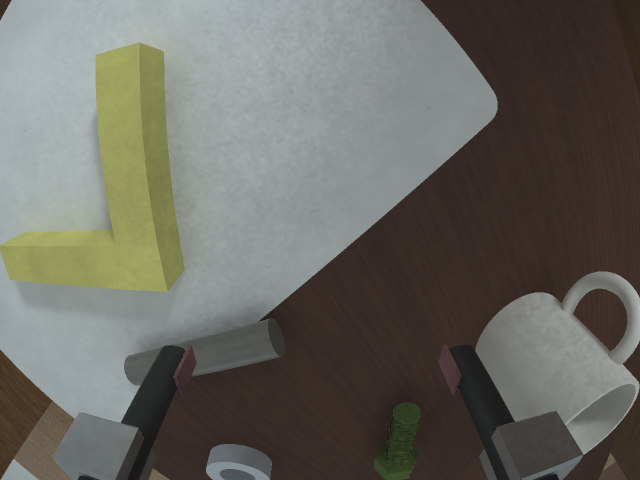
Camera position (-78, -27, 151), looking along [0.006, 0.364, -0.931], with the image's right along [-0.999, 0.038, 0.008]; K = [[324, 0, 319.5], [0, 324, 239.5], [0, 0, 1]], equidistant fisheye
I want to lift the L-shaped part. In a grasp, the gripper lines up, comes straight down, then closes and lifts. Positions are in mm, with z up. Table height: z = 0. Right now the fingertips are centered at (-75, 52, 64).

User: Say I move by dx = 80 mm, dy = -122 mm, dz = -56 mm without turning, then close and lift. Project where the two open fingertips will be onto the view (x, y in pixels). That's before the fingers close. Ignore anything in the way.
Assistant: (69, 72) and (228, 38)

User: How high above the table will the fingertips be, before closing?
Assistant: 8 mm

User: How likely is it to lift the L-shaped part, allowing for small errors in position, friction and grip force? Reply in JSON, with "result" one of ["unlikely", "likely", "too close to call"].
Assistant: {"result": "likely"}

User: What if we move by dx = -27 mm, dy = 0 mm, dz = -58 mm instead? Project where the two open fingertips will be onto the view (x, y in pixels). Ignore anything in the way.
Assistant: (279, 280) and (452, 277)

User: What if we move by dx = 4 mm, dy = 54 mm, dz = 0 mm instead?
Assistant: (217, 435) and (410, 435)

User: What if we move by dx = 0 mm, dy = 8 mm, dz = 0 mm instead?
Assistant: (199, 370) and (437, 369)

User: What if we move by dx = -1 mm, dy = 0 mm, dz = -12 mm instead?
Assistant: (204, 335) and (433, 334)

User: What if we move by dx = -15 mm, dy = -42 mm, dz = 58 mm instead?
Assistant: (114, 389) and (618, 360)

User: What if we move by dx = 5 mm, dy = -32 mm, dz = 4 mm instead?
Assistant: (156, 285) and (445, 286)

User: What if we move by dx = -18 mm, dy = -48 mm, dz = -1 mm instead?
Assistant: (218, 229) and (508, 229)

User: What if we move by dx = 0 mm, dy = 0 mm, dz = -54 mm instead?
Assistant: (227, 285) and (407, 284)
